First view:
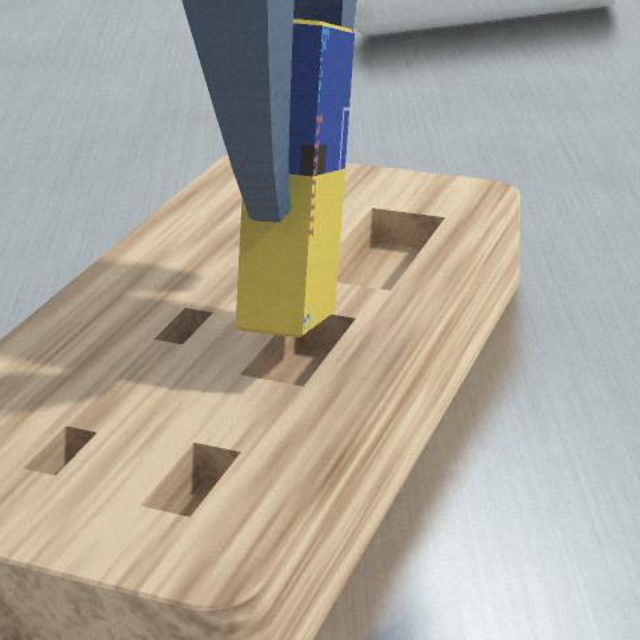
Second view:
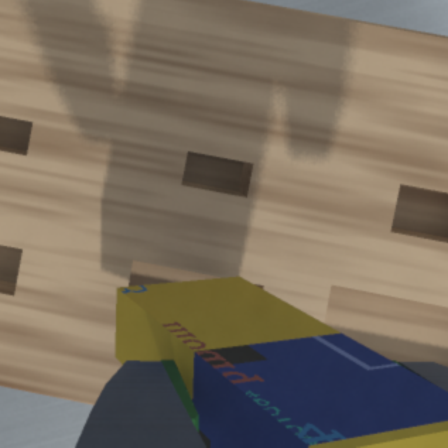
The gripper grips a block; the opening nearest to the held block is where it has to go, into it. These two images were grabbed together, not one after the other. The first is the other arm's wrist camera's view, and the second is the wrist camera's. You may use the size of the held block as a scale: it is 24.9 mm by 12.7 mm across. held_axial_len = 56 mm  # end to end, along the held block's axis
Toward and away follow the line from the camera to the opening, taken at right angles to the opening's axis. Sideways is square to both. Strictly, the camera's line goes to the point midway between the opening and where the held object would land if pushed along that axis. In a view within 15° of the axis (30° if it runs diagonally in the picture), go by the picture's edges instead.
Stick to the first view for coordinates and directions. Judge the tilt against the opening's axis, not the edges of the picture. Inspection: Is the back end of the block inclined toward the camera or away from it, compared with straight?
The back end is inclined 19° away from the camera.
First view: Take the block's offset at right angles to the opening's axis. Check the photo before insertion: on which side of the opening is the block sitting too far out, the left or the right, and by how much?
The left, 2 mm
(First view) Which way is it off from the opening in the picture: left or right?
Left
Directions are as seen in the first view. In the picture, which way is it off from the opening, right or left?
left
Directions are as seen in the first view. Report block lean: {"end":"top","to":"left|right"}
{"end":"top","to":"right"}
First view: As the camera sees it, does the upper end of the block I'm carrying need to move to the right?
No
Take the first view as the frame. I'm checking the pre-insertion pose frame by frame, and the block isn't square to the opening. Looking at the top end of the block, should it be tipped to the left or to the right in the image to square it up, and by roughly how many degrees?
To the left, about 10°
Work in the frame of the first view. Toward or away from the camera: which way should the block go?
Away from the camera
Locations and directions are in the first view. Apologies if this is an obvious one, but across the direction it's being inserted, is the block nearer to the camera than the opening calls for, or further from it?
nearer
